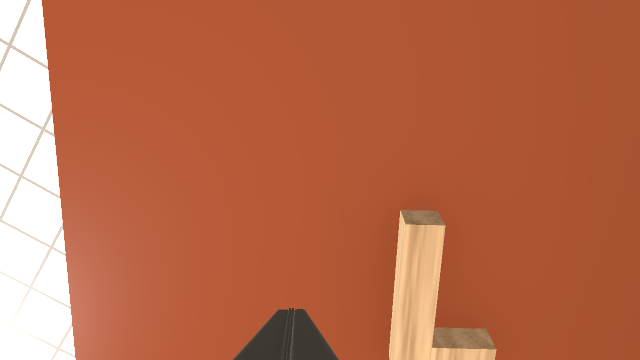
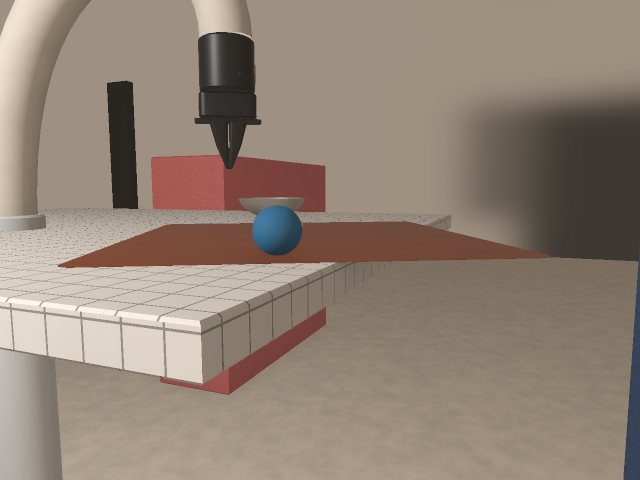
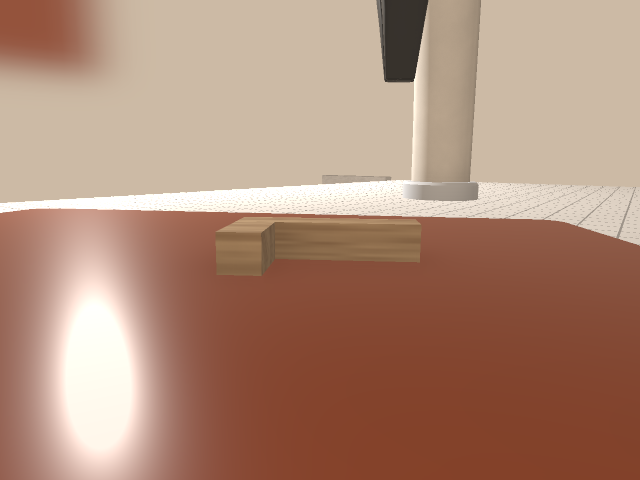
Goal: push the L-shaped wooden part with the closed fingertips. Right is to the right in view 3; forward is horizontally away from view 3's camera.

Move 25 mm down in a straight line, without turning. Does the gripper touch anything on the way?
No
